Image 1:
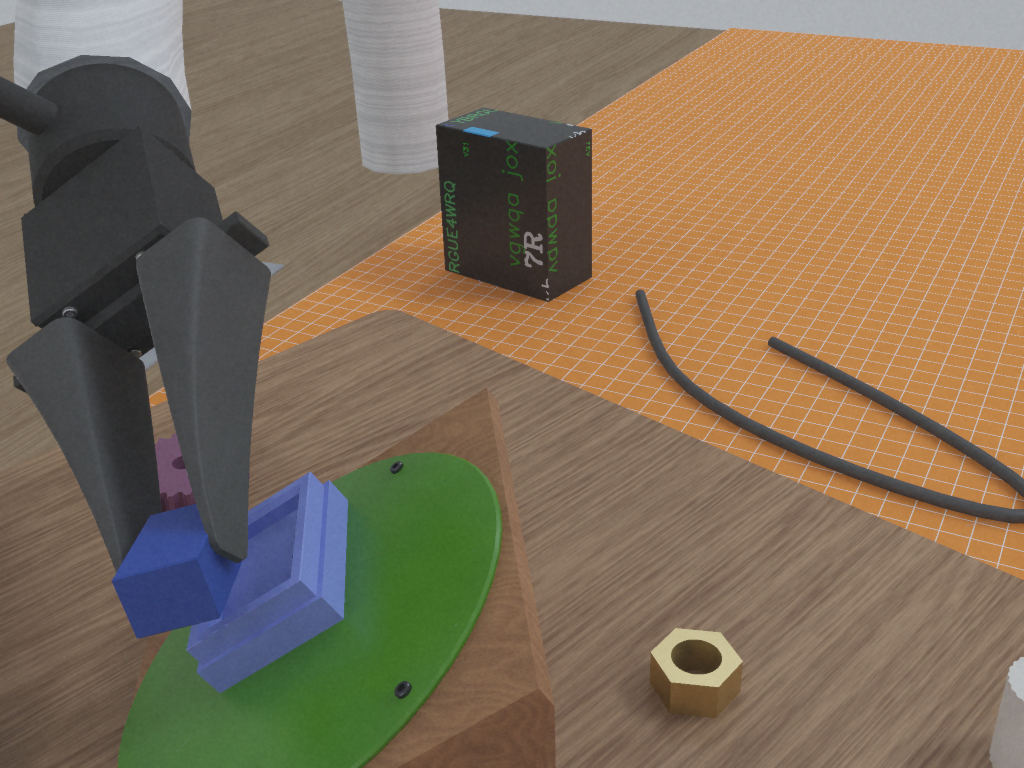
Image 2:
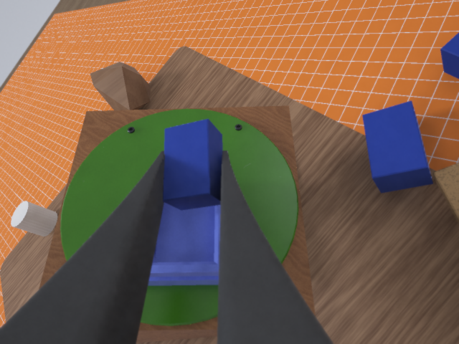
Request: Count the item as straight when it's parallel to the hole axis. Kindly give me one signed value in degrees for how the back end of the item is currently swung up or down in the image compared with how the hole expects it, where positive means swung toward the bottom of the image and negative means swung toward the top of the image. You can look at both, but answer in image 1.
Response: -21.3°
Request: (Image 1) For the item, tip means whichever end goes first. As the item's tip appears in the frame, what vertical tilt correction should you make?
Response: Tip tilted up
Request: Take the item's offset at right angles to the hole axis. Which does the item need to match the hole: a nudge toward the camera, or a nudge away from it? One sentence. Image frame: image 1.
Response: It needs a nudge away from the camera.
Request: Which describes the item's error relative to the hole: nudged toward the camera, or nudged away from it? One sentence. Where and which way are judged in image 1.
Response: It's nudged toward the camera.
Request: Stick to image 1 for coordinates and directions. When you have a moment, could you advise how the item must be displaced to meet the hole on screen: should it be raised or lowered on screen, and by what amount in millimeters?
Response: Raised, 20 mm
